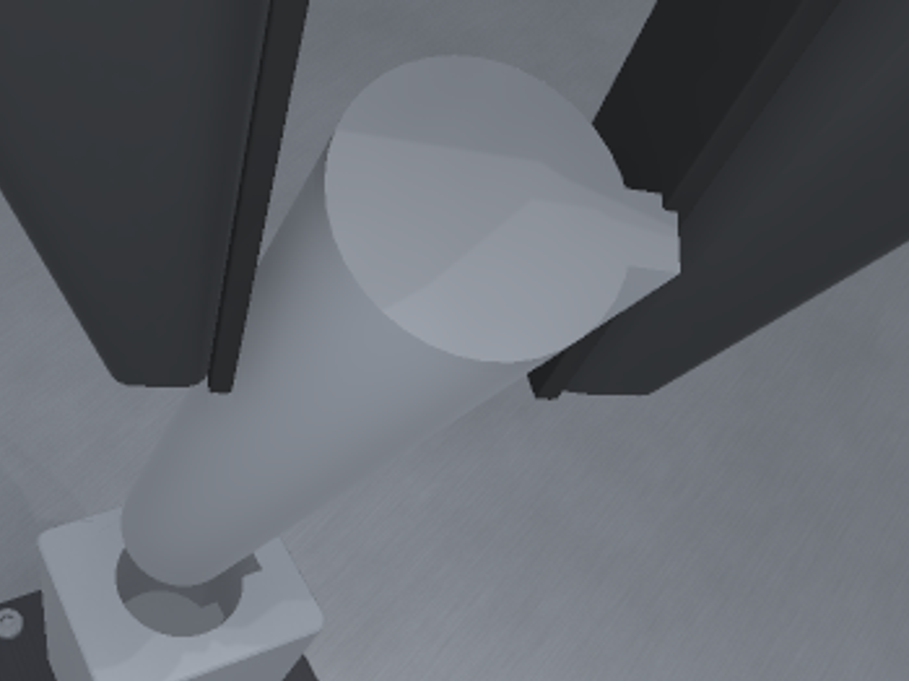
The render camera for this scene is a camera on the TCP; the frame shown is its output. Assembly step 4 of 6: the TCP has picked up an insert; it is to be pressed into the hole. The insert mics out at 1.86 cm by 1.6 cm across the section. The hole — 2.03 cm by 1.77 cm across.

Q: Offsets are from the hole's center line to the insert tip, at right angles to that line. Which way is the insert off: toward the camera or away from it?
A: Away from the camera, 3 mm.
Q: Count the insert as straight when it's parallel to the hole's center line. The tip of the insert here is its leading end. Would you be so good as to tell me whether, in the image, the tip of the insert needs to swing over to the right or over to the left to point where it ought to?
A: It needs to swing 10° over to the right.
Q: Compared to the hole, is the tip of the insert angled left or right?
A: Left.
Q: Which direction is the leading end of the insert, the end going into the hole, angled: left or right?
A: left
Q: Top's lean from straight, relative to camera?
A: 14° toward the camera.
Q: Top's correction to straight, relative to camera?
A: 14° away from the camera.
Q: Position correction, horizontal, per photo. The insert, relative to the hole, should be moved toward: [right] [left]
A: Right
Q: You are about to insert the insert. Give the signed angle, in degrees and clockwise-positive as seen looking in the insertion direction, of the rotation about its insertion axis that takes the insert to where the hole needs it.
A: -23°
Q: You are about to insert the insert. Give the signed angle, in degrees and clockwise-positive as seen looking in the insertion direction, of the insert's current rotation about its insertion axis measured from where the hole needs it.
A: +23°
